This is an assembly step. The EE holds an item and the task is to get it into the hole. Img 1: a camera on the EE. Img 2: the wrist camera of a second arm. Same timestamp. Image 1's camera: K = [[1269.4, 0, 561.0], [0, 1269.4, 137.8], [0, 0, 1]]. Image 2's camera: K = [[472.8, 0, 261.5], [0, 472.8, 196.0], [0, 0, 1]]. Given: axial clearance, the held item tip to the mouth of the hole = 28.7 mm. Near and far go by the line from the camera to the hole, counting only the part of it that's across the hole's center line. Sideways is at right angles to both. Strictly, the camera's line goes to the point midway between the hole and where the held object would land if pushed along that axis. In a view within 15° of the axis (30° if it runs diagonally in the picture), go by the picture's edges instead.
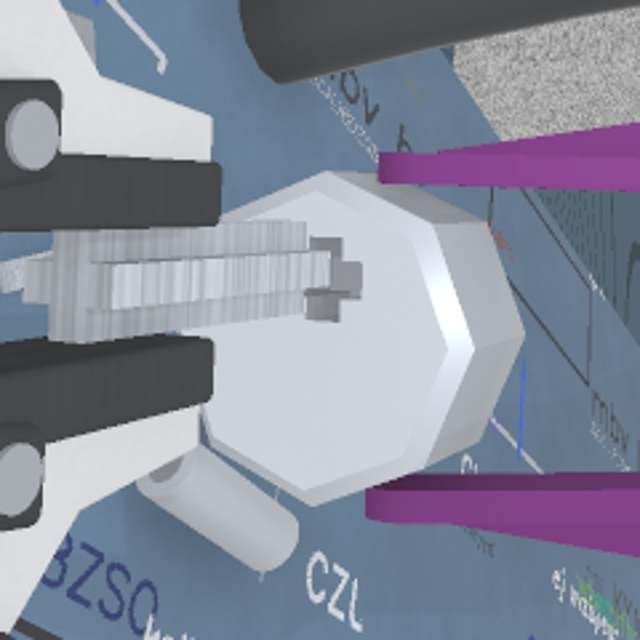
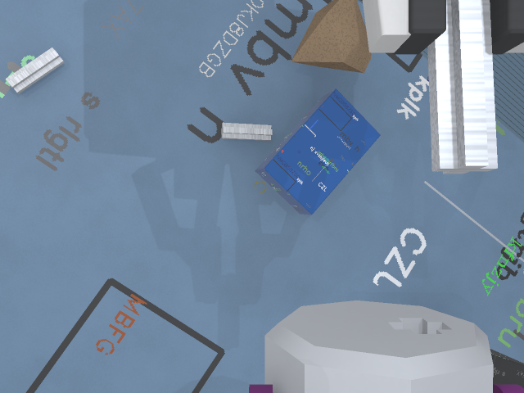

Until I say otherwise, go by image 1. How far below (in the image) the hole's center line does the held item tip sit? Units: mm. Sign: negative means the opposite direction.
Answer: -1.8
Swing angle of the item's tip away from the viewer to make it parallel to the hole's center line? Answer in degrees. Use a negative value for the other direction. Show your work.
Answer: If it were straight, the item would be seen about 30° from end-on
It's seen about 35° from end-on
Its tail end leans 35 - 30 = 5° away from the viewer, so its tip points toward the viewer
So: 5
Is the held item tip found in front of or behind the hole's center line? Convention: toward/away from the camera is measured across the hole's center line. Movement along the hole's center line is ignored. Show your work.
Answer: Image 1: tip at (291, 266), hole at (324, 279)
Image 2: tip at (464, 170), hole at (419, 325)
Let g be the gap along the axis, d the offset away from image 1's camera, and s the offset downward in image 1
s ≈ -1.8 mm
In image 1 it looks 3.2 mm out along the axis: 0.47 g + 0.88 d + 0.01 s = 3.2
In image 2 it looks 25.1 mm out along the axis: 0.96 g + 0.24 d - 0.12 s = 25.1
Solving: g = 28.9 mm, d = -11.8 mm
So: in front
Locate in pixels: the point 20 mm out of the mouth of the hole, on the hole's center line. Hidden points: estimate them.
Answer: (237, 289)
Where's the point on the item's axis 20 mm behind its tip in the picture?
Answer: (155, 276)
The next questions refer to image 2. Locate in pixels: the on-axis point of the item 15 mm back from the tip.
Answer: (460, 80)
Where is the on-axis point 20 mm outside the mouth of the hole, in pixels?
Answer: (419, 219)
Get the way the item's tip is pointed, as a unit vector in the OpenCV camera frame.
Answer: [0.01, 1.00, -0.08]
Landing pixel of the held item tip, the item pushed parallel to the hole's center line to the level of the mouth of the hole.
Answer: (463, 345)
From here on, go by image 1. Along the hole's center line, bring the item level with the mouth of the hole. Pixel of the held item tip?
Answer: (408, 255)
